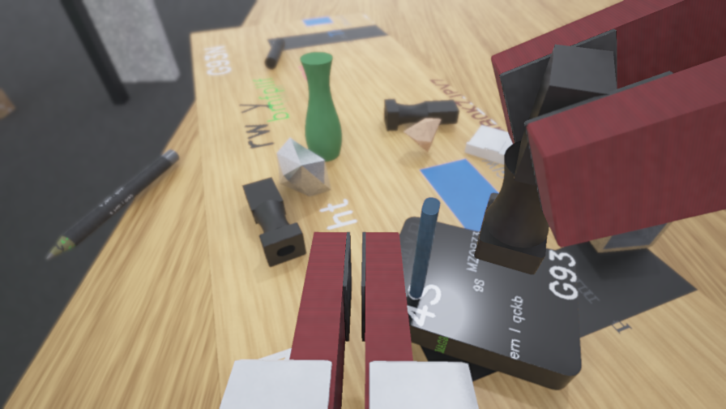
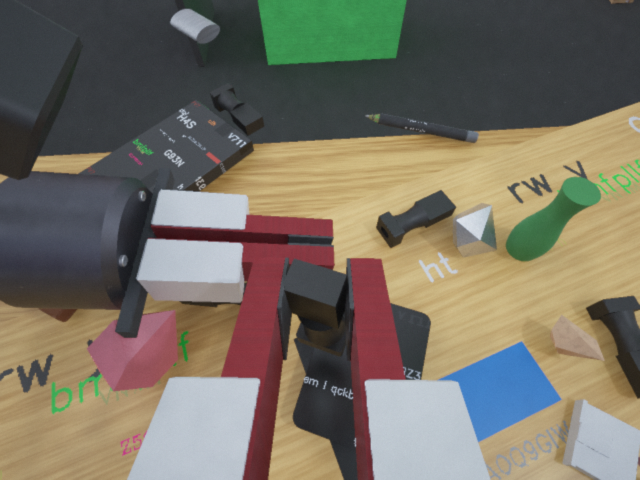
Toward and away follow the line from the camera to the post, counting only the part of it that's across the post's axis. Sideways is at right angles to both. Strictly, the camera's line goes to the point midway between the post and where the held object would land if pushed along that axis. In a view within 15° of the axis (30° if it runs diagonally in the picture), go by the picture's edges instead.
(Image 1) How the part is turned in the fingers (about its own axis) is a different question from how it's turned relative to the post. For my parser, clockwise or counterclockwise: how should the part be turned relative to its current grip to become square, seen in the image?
counterclockwise
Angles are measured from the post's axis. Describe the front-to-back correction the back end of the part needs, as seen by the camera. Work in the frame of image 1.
Leaning away from the camera
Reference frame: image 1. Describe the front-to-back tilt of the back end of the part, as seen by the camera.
Leaning toward the camera
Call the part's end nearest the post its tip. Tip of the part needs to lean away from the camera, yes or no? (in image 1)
No
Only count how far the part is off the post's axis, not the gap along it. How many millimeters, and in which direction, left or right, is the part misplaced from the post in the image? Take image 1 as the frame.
24.9 mm, right
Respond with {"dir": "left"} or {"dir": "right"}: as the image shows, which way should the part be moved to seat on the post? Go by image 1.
{"dir": "left"}
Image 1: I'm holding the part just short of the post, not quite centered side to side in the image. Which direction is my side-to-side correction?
Leftward.
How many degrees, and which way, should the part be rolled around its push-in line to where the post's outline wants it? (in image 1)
2° counterclockwise.
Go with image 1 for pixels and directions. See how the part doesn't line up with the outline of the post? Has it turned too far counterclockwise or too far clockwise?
clockwise
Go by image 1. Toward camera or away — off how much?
8.4 mm toward the camera.
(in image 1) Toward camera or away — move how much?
8.4 mm away from the camera.
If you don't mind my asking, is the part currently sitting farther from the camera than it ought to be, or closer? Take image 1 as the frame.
closer
